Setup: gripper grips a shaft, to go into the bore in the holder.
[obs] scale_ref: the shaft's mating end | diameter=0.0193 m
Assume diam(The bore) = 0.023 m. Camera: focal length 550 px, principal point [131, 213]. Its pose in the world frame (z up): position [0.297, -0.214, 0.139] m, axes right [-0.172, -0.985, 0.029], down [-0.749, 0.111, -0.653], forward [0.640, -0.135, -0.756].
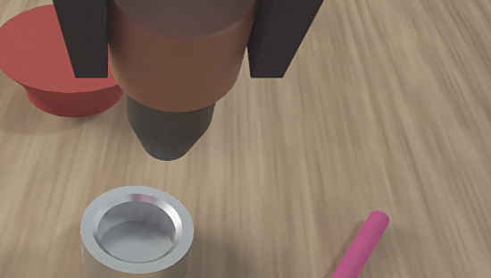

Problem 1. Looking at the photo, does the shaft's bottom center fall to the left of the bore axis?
No
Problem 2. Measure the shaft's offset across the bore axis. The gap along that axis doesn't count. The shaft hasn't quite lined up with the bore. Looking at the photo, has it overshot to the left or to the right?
It has overshot to the right.
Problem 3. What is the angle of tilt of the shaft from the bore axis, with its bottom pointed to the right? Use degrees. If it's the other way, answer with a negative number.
0
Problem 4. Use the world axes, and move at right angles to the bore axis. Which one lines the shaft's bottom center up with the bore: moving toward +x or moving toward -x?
+x
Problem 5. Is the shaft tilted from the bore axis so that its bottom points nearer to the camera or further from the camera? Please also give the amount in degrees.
Further, 16°
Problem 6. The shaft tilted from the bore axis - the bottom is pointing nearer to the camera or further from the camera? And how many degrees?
Further, 16°
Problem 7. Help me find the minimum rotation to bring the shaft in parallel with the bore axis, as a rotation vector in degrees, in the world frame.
[4, 15, 0]
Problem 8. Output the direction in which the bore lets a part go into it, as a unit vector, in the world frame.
[0.00, 0.00, -1.00]
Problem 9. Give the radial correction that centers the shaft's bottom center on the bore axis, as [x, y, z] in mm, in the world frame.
[1.3, 5.8, 0.0]
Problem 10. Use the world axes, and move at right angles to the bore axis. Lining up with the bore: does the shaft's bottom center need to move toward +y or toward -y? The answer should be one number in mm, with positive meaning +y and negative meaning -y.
5.8
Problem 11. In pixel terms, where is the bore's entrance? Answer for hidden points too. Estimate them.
[137, 226]
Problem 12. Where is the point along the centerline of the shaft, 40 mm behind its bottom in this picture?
[179, 14]
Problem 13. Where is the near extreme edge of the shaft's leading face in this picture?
[165, 160]
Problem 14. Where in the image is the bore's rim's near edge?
[134, 258]
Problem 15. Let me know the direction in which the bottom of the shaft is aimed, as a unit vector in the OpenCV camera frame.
[0.00, 0.43, 0.90]
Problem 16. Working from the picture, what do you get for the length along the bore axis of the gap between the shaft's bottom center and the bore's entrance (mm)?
34.1 mm
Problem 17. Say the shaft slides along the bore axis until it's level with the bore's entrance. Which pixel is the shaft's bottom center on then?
[157, 227]
